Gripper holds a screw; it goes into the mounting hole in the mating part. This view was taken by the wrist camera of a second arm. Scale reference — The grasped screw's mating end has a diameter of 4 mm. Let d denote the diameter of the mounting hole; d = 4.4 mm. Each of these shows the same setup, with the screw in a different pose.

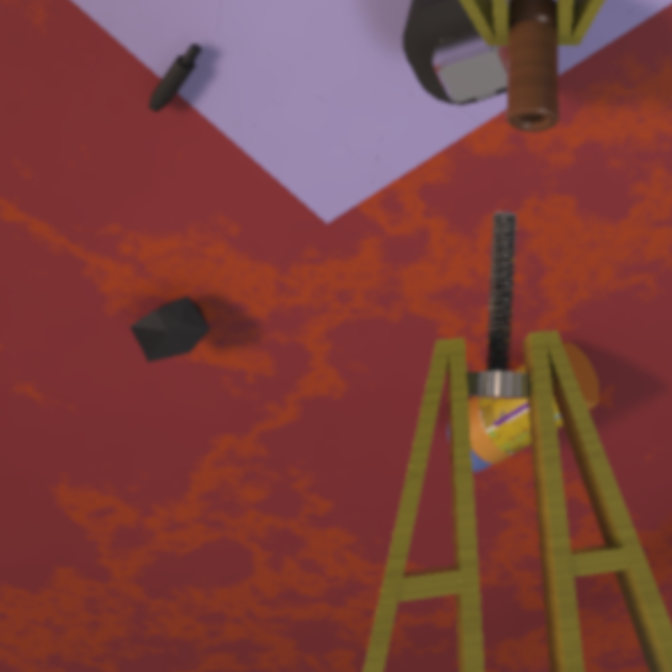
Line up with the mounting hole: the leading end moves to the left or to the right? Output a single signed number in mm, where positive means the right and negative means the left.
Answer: 4.2
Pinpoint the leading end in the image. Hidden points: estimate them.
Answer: (505, 214)
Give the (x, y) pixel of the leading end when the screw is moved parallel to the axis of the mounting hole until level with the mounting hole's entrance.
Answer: (507, 123)
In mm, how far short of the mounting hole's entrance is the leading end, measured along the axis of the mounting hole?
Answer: 15.5 mm

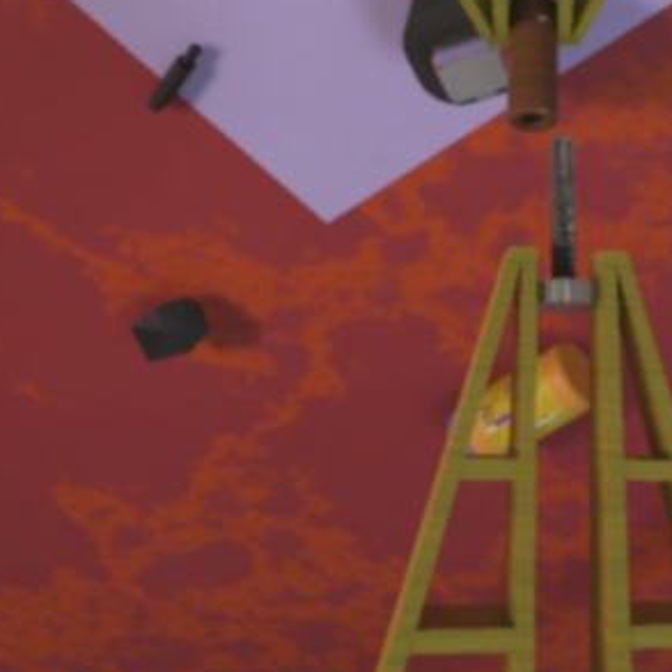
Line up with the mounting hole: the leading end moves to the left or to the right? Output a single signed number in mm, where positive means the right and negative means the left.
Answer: -4.8
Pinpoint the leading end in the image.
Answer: (562, 140)
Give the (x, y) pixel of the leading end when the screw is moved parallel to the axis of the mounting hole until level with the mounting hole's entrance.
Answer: (561, 117)
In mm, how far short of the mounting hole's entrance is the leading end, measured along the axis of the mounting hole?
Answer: 3.9 mm

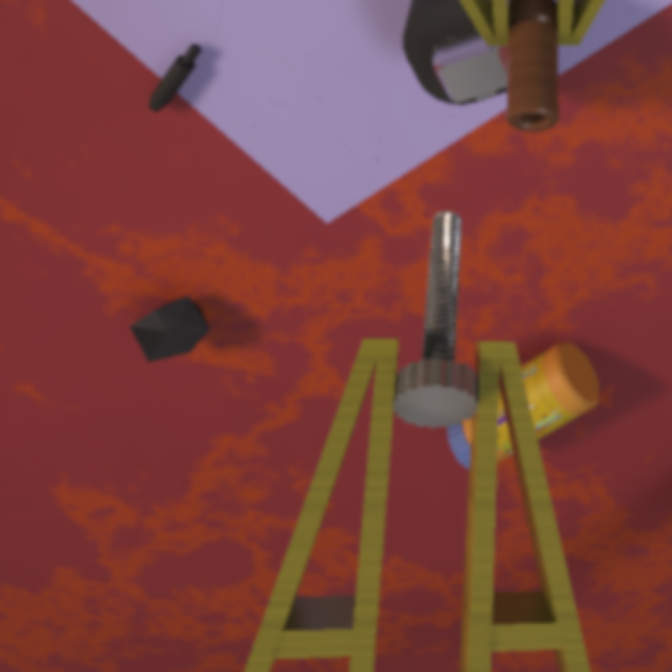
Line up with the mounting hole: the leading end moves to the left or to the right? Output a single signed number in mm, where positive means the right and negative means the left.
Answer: 12.3
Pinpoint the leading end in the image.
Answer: (447, 219)
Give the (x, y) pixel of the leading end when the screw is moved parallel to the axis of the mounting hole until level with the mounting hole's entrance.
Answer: (455, 84)
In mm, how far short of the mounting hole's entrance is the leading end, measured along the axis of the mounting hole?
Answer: 20.9 mm

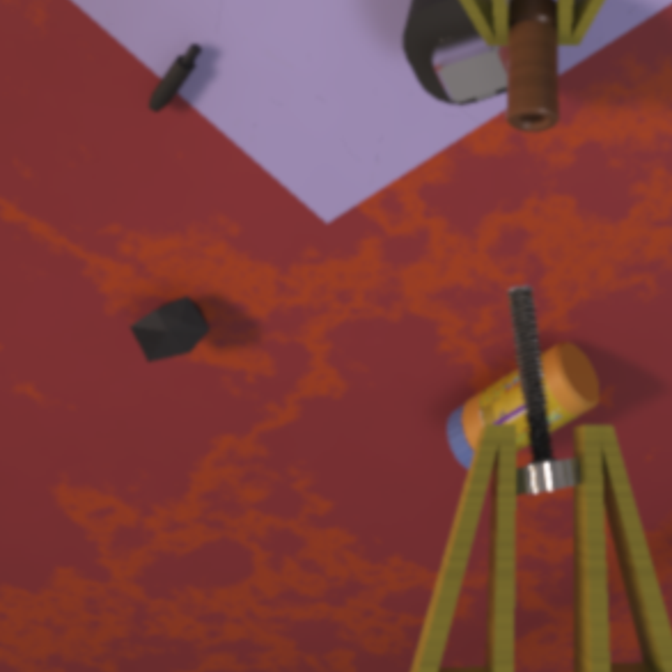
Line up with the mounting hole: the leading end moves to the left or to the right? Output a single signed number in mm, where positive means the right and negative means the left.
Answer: 1.8
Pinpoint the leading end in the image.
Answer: (519, 289)
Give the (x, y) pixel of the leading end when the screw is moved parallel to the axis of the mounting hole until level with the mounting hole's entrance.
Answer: (521, 121)
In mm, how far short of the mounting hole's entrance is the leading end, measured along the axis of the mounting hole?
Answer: 27.1 mm

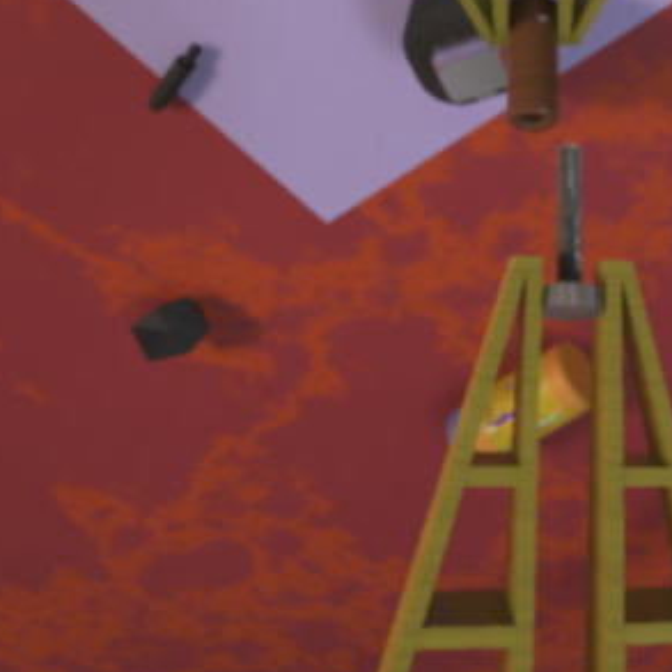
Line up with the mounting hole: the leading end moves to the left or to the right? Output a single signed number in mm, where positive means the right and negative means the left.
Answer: -6.0
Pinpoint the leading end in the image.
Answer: (569, 149)
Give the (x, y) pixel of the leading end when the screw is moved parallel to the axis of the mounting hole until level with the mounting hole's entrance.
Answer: (568, 123)
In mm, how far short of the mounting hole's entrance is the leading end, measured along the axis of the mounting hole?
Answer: 4.7 mm

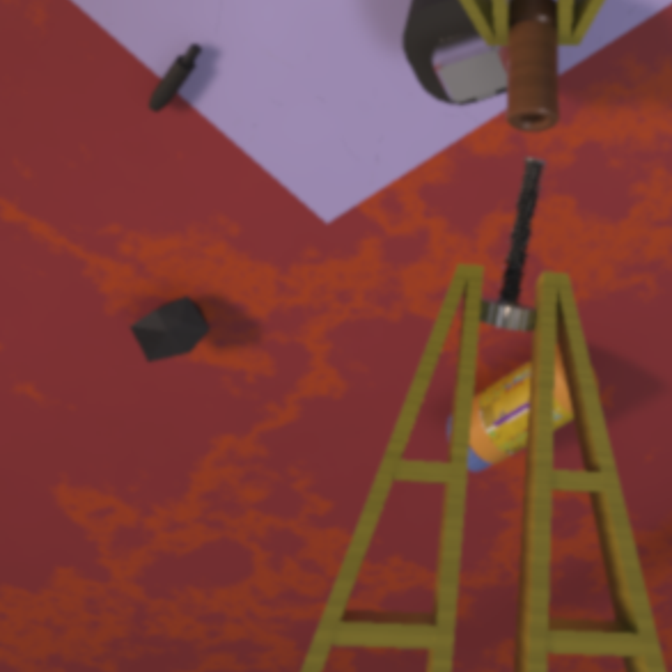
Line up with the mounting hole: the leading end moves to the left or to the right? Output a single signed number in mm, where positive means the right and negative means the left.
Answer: -0.4
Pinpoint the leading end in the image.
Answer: (535, 159)
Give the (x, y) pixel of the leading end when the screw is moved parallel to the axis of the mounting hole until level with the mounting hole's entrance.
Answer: (535, 127)
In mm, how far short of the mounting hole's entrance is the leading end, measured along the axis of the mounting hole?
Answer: 5.8 mm

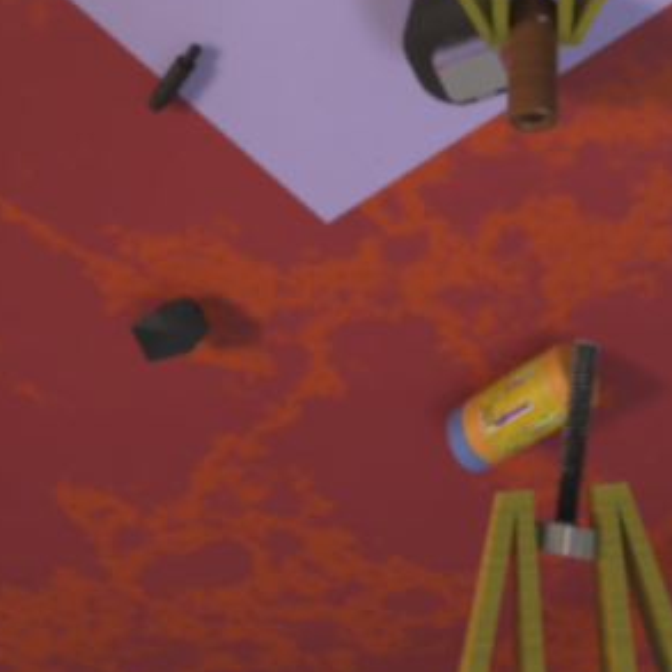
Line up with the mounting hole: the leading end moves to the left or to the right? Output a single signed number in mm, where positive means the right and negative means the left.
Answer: -8.0
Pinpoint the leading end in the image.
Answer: (586, 343)
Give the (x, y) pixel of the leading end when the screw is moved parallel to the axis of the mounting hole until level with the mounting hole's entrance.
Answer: (580, 128)
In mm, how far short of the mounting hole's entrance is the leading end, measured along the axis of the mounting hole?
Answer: 34.3 mm
